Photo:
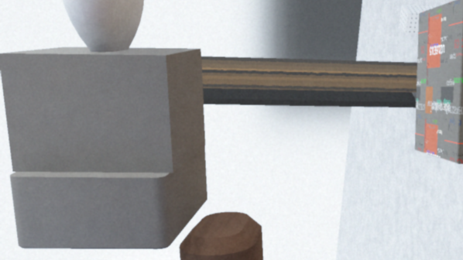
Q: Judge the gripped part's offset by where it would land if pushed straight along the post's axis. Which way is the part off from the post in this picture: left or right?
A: left
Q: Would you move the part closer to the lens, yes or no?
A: Yes
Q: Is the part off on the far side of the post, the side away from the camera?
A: Yes
